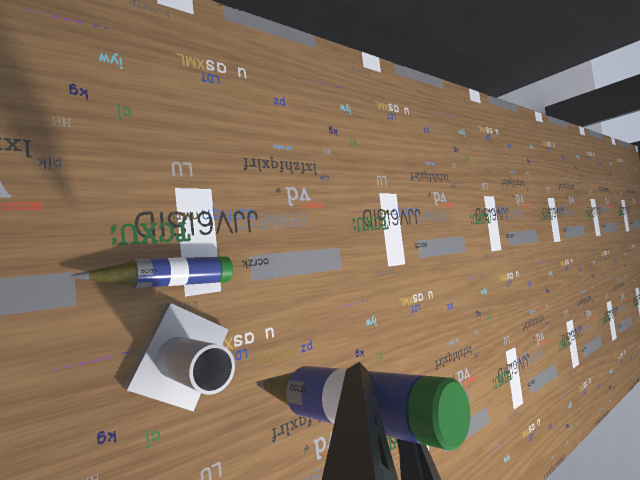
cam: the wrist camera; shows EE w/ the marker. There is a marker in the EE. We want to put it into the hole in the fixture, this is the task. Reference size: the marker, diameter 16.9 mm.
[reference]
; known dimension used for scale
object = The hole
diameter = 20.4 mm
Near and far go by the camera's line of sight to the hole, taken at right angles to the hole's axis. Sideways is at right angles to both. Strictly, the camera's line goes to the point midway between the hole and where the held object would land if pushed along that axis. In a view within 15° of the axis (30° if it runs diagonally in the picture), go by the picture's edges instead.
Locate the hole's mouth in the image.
(213,369)

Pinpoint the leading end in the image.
(258,383)

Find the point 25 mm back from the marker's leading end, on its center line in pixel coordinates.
(295,389)

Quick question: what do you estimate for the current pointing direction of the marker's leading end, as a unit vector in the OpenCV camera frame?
[-0.66, 0.18, 0.73]

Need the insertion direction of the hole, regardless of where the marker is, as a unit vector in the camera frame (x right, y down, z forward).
[-0.62, 0.12, 0.77]

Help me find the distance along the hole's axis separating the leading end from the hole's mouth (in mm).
44

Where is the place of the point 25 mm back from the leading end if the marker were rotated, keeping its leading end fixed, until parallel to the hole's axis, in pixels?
(293,394)

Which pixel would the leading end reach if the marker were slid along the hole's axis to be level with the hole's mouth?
(213,368)

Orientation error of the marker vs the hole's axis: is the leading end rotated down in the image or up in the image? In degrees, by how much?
5° down

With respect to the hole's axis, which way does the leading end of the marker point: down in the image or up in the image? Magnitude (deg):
5° down

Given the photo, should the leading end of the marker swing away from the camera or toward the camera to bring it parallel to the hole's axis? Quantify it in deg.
1° away
